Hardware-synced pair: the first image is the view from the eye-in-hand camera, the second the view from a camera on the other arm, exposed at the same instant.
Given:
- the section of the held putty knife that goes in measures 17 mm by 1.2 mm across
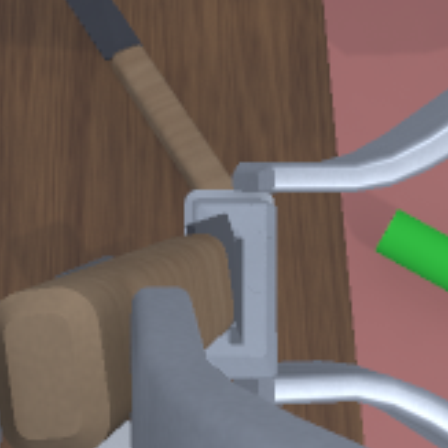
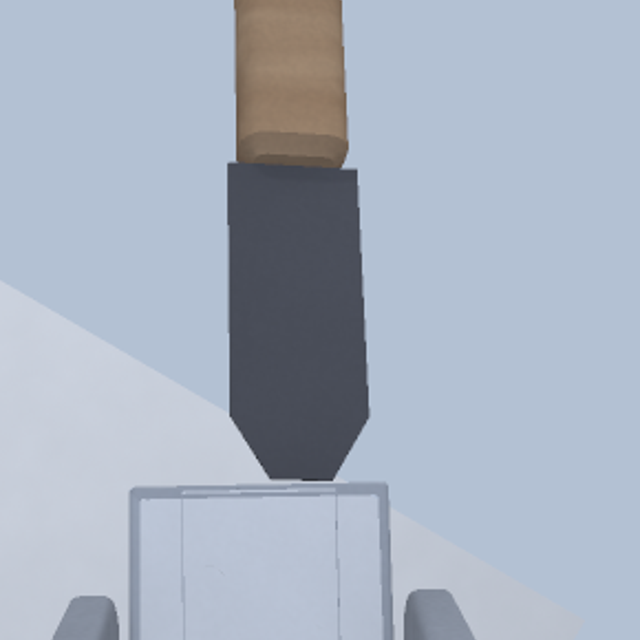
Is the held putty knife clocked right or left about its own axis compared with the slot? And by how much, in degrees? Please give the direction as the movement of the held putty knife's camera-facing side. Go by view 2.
8° right

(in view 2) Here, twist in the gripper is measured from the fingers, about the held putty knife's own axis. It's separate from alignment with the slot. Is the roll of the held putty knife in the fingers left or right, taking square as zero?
Right

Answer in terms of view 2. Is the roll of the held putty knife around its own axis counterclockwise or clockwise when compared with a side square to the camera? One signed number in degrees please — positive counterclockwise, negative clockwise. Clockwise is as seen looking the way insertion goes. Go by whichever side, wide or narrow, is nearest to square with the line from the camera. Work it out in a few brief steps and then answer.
Across its tip, its midline runs from [270, 479] to [333, 480]
Square to the camera, that would run from [270, 480] to [333, 478]
So it's rolled about 10° counterclockwise
Answer: 10

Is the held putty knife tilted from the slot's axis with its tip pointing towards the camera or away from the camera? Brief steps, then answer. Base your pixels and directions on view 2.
Tip at [301, 479]
50 mm back along its center line: [291, 118]
If it were straight, that would be at [292, 82]
The difference has a component of 30.0 px away from the camera
At about 3.49 px/mm, that's 30.0 / 3.49 = 8.6 mm
Its rear end leans asin(8.6 / 50) = 10° that way, so its tip points towards the camera
Answer: Towards
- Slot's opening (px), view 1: [236, 291]
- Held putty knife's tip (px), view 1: [236, 261]
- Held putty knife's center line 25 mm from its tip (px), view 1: [215, 274]
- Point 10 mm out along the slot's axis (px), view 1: [238, 297]
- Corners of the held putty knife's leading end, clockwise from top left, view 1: [232, 239], [235, 239], [241, 283], [238, 284]
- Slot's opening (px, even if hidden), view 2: [258, 491]
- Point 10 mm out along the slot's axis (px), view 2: [257, 408]
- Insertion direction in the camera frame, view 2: [0.02, 0.99, -0.14]
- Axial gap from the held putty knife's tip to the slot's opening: 1.2 mm
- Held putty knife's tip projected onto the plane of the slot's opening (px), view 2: [302, 490]
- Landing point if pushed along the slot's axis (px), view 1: [236, 261]
